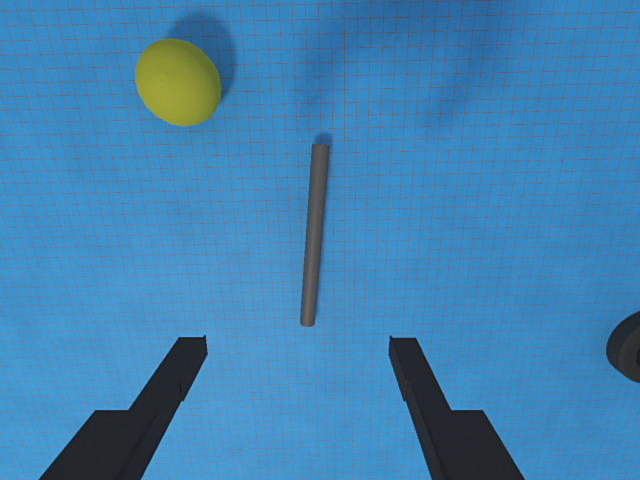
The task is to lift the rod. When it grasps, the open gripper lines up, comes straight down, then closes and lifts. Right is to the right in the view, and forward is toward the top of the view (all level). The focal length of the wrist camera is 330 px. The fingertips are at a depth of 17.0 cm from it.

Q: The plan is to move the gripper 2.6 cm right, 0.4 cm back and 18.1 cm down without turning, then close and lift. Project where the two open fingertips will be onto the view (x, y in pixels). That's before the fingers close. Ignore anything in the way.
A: (288, 243) and (377, 243)

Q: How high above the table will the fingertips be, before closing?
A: 0.2 cm

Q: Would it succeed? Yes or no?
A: Yes
